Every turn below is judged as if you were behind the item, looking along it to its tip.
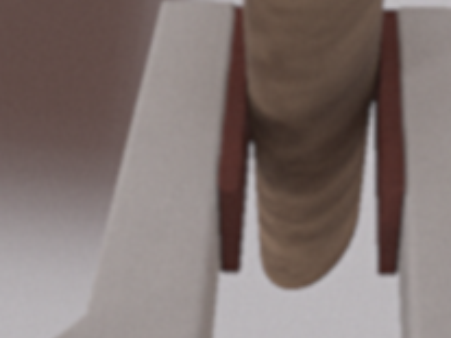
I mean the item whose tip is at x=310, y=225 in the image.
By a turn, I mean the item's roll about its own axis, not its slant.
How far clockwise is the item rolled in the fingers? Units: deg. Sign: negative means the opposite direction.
26.7
